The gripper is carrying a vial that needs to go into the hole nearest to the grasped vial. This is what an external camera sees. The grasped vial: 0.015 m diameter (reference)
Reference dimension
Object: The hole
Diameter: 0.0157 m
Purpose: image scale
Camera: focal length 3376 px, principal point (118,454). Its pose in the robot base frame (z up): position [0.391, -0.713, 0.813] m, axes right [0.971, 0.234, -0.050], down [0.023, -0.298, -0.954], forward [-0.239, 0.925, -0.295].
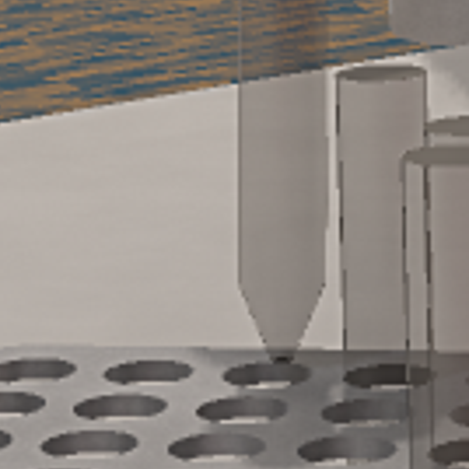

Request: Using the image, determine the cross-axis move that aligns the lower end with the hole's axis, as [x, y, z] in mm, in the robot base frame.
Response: [-1.5, -4.4, 0.0]

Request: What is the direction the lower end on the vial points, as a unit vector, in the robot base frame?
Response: [-0.03, -0.07, -1.00]

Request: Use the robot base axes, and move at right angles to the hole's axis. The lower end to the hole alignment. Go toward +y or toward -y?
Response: -y

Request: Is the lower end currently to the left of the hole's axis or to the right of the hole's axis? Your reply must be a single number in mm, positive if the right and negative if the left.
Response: 2.4

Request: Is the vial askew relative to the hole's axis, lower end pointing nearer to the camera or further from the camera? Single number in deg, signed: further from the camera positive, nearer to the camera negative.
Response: -3

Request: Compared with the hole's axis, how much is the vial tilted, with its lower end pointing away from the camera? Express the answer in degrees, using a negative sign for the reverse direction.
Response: -3

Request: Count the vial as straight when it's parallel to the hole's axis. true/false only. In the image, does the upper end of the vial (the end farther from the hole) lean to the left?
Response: false

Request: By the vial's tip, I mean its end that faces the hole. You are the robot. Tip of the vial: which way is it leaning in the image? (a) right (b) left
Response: b

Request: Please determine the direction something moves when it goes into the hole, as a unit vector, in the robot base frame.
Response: [0.00, 0.00, -1.00]

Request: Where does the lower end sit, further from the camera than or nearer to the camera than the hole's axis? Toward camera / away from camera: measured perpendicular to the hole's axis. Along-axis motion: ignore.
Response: further

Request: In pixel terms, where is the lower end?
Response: (281,359)

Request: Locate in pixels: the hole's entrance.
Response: (267,374)

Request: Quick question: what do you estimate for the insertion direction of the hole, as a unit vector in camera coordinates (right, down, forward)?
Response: [0.05, 0.95, 0.29]

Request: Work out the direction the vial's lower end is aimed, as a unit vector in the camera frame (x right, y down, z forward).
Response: [0.01, 0.97, 0.24]

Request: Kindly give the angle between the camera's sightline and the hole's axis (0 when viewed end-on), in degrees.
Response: 74

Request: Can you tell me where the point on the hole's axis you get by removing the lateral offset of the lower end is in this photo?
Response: (267,366)

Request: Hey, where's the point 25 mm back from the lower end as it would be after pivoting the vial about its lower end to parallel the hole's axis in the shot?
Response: (275,216)
